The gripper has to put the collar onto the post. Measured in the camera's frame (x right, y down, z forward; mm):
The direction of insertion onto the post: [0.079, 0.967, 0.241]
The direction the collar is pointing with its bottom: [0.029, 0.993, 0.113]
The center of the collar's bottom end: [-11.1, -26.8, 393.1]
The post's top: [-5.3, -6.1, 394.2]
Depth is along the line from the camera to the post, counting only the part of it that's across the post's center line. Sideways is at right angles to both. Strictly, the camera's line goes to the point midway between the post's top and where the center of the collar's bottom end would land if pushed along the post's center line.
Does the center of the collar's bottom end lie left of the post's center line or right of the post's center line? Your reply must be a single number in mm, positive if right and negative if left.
-4

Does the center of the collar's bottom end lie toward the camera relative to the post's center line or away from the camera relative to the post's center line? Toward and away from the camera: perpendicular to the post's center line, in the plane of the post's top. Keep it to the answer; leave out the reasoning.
Away

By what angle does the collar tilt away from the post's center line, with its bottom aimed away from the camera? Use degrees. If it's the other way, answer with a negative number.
-7.4
